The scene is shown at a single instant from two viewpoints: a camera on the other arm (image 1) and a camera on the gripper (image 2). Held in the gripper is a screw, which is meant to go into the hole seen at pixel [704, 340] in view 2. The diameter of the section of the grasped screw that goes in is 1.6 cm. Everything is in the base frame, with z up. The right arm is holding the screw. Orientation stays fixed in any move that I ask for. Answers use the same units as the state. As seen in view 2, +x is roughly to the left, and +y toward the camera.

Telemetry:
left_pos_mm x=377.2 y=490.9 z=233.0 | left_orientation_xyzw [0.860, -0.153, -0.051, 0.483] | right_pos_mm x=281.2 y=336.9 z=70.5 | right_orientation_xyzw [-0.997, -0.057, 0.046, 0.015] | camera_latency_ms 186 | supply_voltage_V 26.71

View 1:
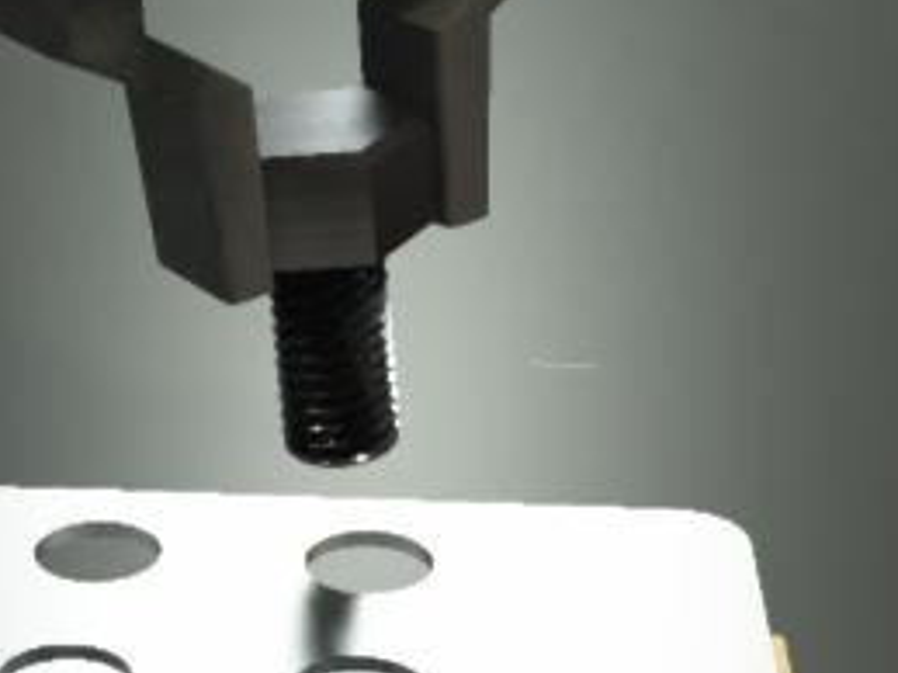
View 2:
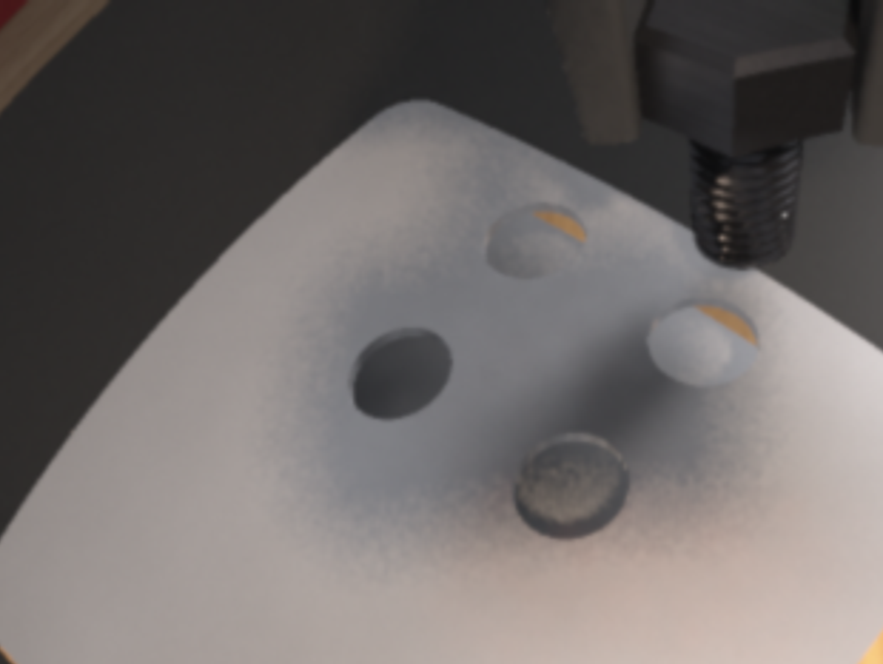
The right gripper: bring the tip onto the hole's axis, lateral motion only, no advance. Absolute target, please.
x=284.4 y=351.6 z=70.5
